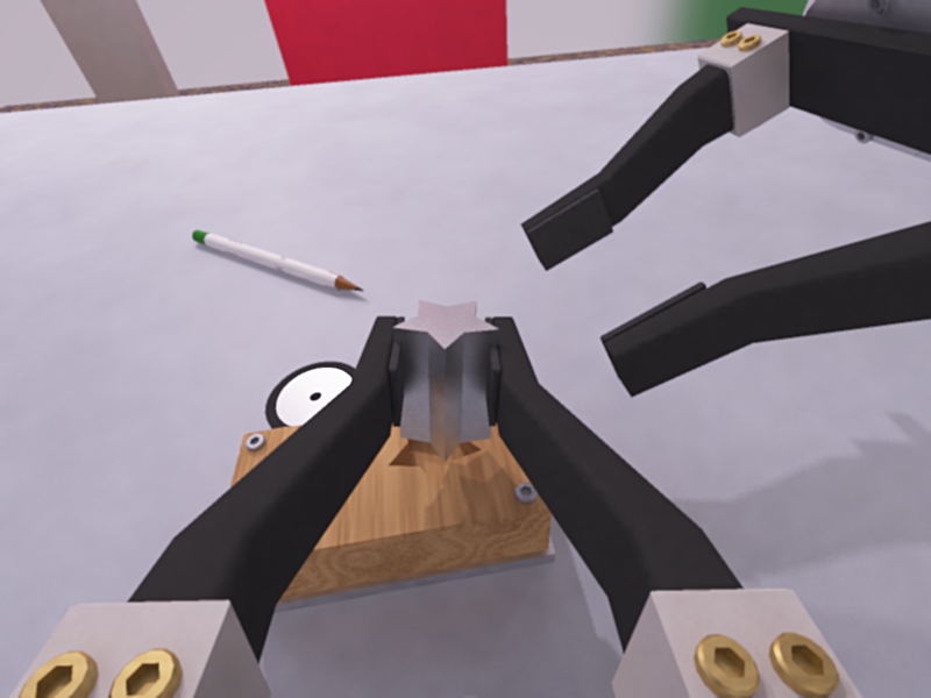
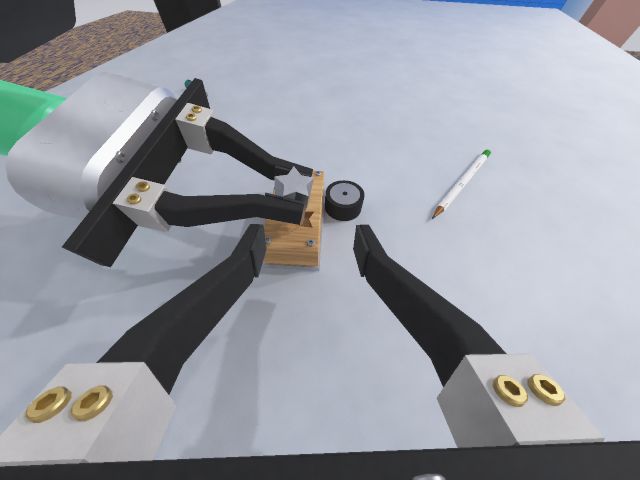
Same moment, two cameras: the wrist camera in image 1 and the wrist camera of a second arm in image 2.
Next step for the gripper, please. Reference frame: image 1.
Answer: Swing the grasped piece's upper end 9 degrees left and 10 degrees towards the camera, pivoting on its lower end. Twist it 7 degrees counterclockwise, as seen from its upper end. Move the grasped piece 4 mm left and 4 mm away from the camera. Then slide it straight in.
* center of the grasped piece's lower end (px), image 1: x=446, y=428
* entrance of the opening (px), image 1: x=433, y=445
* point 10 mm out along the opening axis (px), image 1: x=428, y=424
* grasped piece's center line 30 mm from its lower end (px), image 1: x=446, y=332
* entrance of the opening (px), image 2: x=299, y=218
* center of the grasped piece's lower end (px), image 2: x=291, y=212
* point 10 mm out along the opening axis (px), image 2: x=298, y=210
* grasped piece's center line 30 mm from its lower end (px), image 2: x=294, y=185
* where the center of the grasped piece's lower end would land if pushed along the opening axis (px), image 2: x=293, y=222
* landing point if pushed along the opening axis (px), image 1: x=450, y=453
